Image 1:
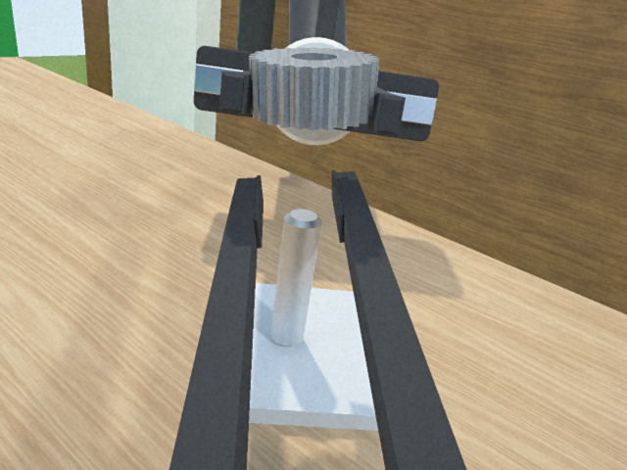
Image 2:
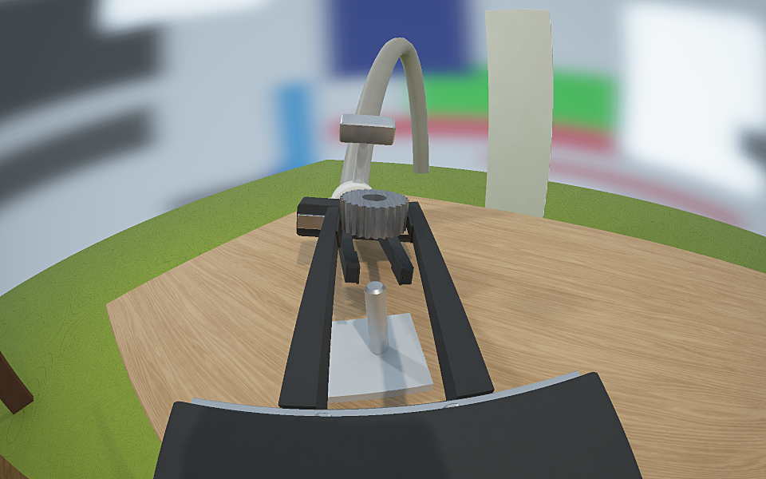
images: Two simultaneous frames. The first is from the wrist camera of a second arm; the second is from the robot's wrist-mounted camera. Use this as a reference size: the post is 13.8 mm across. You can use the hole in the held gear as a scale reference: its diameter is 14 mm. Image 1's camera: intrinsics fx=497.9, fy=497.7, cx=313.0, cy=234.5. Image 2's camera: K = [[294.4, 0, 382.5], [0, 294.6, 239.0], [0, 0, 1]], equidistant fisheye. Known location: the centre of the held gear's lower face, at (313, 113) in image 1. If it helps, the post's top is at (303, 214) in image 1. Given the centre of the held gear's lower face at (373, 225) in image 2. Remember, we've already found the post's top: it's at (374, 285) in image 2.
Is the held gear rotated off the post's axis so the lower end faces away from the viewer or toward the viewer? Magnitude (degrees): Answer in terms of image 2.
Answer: 1 deg toward
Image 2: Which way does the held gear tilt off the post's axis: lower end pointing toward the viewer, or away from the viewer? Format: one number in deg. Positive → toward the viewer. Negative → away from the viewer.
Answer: 1
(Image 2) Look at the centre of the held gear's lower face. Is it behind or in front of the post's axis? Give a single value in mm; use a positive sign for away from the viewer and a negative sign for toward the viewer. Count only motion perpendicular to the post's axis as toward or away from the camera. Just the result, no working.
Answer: 5.0
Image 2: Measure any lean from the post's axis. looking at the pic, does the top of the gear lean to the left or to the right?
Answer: right
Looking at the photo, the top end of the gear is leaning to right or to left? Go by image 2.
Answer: right
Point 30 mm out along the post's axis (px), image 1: (314, 134)
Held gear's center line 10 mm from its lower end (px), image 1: (313, 80)
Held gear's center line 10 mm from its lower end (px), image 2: (373, 209)
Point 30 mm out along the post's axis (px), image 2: (371, 242)
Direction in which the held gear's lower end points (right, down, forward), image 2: [-0.06, 0.91, 0.40]
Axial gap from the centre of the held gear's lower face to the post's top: 38.3 mm
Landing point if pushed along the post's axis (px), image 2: (376, 281)
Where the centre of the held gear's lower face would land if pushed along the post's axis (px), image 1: (298, 220)
